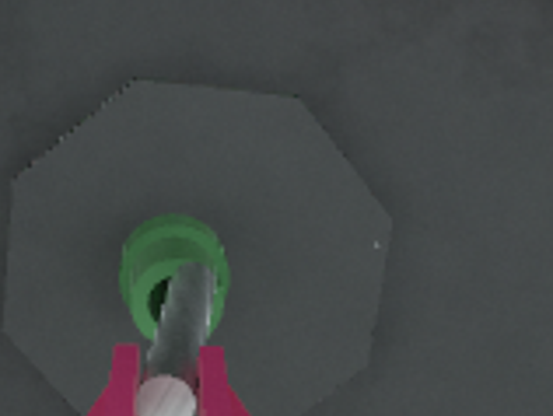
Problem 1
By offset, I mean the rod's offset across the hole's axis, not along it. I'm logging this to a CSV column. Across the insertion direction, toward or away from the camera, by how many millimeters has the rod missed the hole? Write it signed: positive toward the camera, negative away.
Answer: 3.3
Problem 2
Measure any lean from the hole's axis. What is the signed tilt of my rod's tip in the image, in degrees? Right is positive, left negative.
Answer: 6°
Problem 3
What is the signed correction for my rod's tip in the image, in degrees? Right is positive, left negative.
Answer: -6°
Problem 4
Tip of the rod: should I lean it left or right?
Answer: Left.
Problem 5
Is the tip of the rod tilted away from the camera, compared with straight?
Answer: Yes
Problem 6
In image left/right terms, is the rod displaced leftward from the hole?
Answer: No
